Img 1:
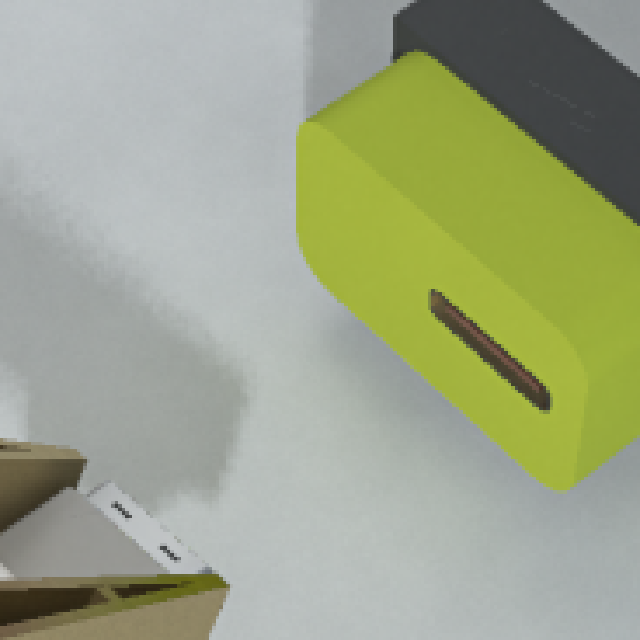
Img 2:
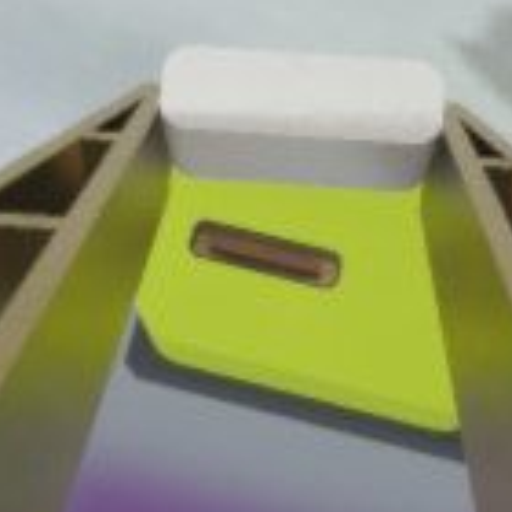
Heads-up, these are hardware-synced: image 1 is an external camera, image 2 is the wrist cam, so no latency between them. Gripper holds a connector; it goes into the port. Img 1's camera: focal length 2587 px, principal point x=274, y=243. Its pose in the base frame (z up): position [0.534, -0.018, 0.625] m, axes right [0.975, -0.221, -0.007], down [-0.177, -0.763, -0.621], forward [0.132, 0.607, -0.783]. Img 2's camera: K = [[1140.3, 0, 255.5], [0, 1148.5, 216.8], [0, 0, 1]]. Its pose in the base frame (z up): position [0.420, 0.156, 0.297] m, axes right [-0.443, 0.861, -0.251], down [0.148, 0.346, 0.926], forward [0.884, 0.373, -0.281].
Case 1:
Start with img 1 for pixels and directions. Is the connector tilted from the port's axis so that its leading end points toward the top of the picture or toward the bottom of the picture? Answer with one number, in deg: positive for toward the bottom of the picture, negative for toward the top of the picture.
0
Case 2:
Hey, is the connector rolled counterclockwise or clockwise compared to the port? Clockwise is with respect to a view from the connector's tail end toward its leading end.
Counterclockwise
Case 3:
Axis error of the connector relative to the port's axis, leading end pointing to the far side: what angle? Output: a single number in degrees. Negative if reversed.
0
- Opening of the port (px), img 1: x=489, y=350
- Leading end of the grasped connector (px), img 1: x=162, y=534
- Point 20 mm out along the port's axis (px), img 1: x=409, y=408
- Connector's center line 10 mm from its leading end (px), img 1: x=117, y=566
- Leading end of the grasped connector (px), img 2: x=297, y=163
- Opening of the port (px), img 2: x=265, y=253
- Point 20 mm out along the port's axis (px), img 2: x=264, y=226
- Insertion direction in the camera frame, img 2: [0.01, 0.29, 0.96]
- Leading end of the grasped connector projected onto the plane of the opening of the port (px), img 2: x=288, y=281
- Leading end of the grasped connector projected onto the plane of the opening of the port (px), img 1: x=467, y=315
